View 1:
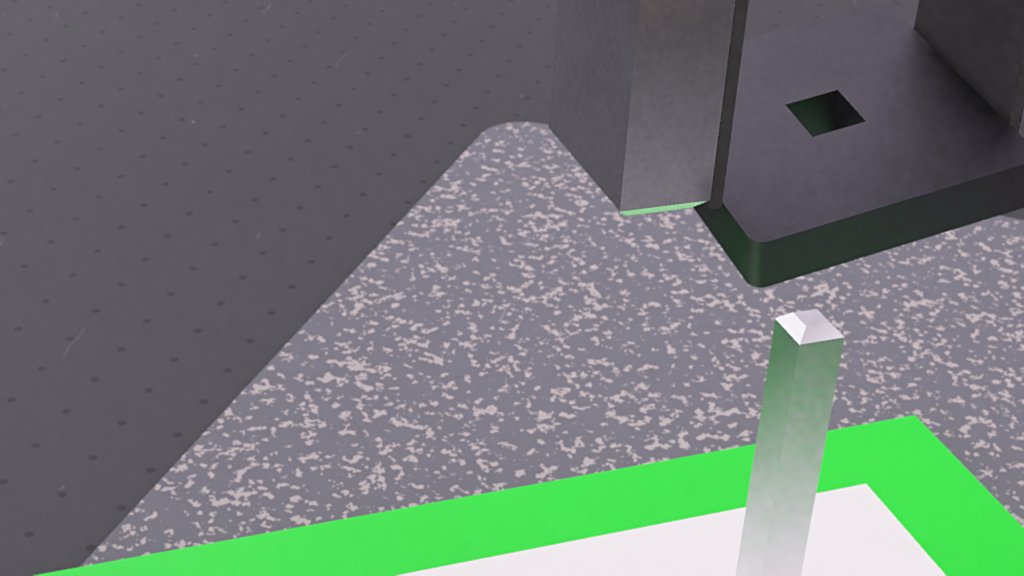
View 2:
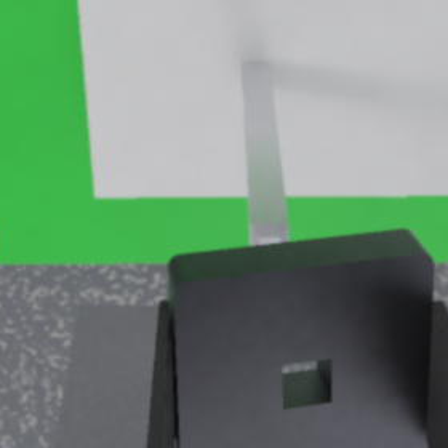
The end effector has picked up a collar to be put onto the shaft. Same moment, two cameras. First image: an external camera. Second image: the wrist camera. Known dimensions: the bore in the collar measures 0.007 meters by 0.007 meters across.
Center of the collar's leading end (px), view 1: (822, 159)
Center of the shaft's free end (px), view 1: (811, 317)
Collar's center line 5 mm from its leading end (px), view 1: (824, 126)
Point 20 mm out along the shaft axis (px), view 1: (834, 178)
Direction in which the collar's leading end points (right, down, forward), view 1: [0.08, 0.74, 0.67]
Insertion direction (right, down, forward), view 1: [-0.05, 0.86, 0.51]
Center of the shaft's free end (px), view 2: (269, 245)
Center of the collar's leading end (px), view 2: (293, 351)
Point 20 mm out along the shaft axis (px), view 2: (277, 335)
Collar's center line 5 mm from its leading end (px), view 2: (303, 374)
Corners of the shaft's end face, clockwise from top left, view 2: (259, 237), (280, 237), (280, 253), (259, 253)
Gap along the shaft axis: 22.8 mm
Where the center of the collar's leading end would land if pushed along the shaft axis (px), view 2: (282, 246)
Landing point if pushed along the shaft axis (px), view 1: (796, 319)
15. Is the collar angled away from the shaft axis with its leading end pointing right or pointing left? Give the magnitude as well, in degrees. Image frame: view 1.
4 degrees right
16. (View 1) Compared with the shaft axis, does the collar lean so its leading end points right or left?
Right
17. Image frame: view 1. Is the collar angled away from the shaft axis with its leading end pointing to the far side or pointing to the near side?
Far side
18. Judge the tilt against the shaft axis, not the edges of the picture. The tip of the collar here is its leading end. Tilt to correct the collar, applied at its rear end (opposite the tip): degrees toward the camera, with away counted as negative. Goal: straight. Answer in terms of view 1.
-13°
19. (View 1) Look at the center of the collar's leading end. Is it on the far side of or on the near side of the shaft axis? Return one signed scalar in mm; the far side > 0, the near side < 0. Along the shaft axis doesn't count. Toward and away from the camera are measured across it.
-1.1
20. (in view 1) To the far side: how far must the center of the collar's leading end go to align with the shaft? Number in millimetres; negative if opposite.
1.1
